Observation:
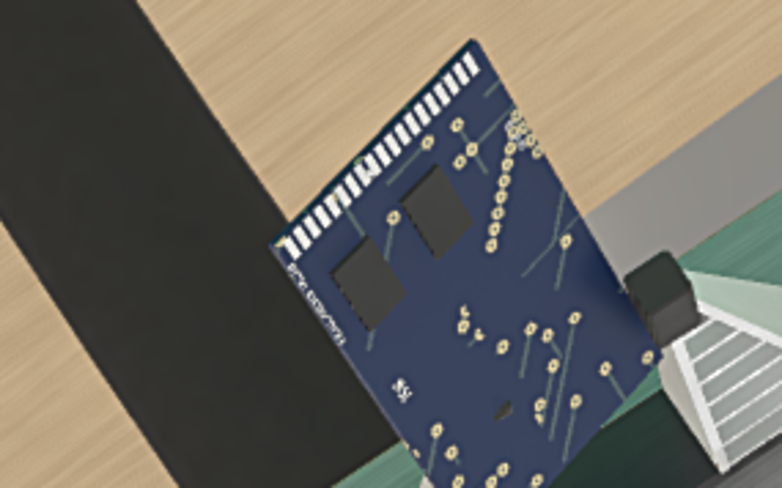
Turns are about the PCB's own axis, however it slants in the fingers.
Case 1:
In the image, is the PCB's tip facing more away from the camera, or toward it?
Toward
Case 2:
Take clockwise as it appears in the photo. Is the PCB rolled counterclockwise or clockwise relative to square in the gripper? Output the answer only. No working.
Counterclockwise
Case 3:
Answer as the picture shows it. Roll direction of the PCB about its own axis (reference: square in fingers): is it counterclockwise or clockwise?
Counterclockwise
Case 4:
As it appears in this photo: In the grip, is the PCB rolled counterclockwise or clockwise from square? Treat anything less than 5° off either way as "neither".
Counterclockwise
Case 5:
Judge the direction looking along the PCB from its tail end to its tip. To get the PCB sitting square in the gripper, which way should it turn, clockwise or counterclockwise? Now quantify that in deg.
Counterclockwise, 19°
